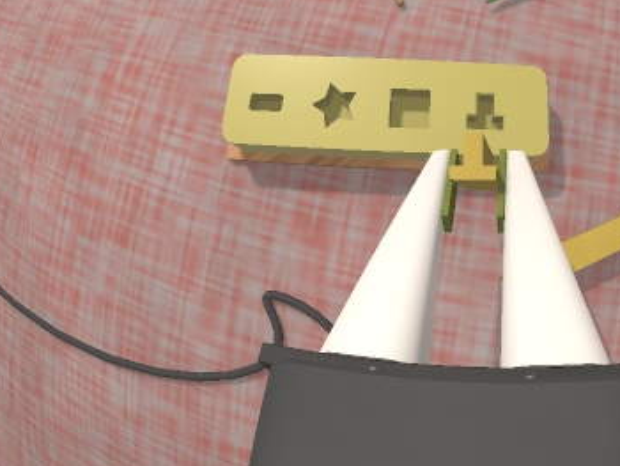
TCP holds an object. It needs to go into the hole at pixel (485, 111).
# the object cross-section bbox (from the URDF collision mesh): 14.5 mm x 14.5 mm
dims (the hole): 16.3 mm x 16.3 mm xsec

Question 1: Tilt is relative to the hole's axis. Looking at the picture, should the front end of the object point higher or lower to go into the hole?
lower

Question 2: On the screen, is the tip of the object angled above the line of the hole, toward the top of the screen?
Yes

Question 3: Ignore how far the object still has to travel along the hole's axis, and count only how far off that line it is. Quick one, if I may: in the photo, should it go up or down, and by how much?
Up, 29.4 mm

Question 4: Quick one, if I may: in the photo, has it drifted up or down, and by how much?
Down, 29.4 mm

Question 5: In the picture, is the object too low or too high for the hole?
It's too low in the picture.

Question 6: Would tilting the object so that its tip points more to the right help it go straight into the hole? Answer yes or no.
no

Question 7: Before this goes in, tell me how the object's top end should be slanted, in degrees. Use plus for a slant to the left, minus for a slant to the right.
-10.9°
